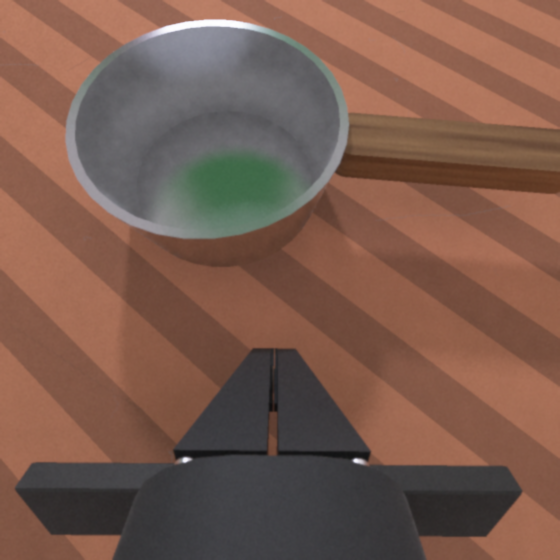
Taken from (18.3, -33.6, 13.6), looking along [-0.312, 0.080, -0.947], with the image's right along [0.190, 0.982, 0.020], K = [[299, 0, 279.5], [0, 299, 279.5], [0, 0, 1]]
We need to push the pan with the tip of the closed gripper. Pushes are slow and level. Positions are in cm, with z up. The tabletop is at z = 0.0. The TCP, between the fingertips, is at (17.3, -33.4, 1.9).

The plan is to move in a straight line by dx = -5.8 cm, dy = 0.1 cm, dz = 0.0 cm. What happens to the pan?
It slides along with almost no turn.

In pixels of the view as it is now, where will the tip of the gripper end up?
(251, 220)

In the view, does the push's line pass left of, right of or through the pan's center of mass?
Through it

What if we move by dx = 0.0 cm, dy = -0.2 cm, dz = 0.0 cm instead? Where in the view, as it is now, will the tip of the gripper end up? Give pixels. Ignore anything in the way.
(269, 352)
